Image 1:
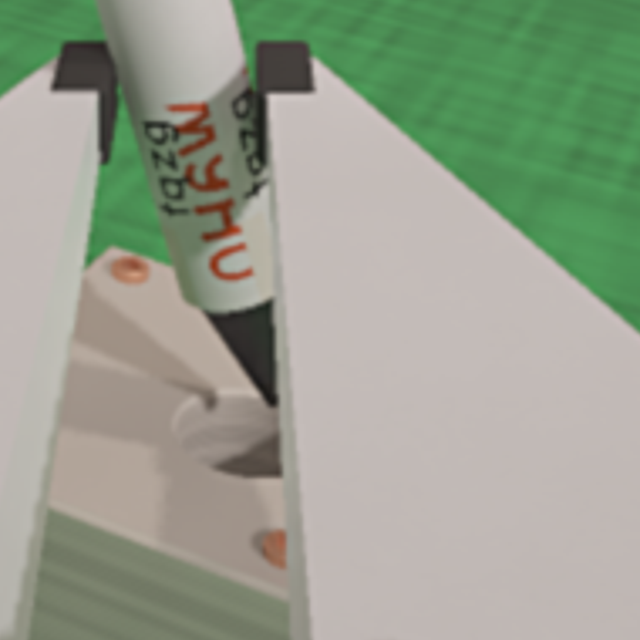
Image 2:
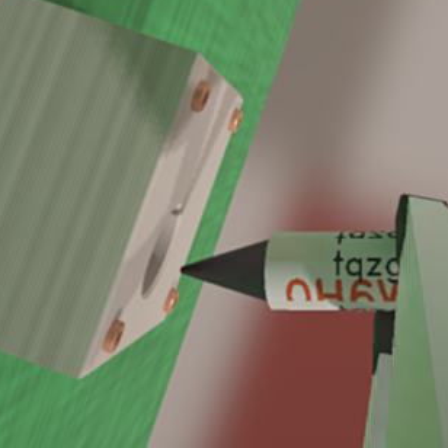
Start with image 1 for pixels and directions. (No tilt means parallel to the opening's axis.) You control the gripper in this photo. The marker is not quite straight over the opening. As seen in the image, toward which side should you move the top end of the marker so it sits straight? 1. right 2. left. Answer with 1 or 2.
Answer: 1
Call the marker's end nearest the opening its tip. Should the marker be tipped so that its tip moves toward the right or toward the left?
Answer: Its tip should move toward the left.
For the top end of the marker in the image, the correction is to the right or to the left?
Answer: right
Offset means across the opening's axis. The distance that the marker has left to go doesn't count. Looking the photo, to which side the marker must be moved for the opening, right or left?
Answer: Left
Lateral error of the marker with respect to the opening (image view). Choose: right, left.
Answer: Right
